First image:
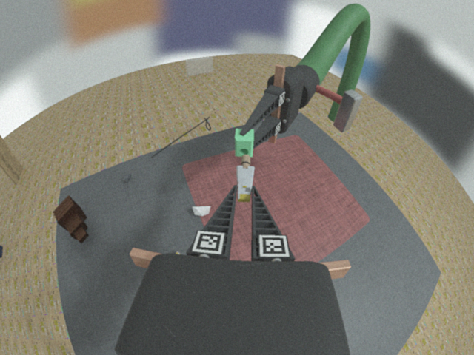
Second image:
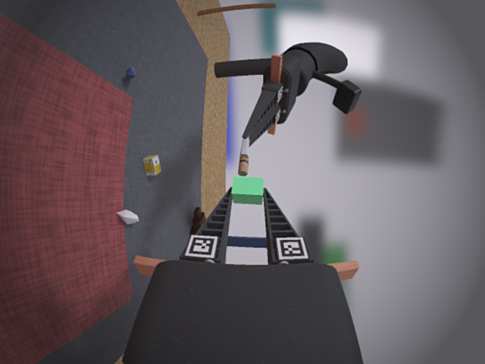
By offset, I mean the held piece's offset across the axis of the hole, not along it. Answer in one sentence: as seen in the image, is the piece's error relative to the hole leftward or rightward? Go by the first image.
Its error is rightward.
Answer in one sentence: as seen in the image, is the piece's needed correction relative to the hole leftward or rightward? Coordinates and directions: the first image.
Its needed correction is leftward.
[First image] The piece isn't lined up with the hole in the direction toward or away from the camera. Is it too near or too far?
Too far
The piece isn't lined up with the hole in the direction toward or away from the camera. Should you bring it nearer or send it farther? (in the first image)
Nearer
